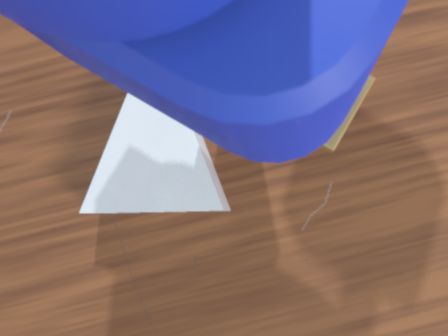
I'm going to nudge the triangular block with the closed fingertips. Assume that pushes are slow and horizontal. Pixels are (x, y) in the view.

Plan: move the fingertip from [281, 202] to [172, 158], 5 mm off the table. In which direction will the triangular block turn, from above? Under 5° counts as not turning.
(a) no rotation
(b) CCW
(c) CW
c
